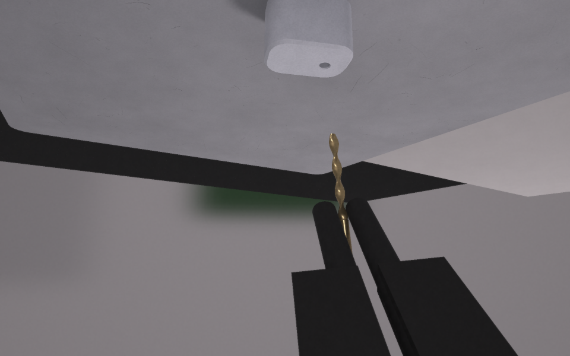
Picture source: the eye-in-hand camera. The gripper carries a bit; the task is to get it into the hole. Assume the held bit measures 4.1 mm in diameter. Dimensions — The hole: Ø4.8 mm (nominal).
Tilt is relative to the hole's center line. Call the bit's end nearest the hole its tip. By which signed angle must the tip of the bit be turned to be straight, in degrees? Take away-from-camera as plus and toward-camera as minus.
+6°
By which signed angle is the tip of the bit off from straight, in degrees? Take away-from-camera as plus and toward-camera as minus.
-6°
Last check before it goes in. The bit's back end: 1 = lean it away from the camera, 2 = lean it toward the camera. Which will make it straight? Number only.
2
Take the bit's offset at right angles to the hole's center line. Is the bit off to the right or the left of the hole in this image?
The right
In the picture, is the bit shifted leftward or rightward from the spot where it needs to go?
It's shifted rightward.
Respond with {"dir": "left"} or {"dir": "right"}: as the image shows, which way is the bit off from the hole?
{"dir": "right"}
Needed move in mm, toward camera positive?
-5.5 mm
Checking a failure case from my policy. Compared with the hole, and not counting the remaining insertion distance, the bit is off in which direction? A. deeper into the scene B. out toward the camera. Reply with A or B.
B
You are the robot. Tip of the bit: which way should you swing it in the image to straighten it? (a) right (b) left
a
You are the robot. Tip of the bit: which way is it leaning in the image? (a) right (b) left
b
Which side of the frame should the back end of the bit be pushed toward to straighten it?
Left
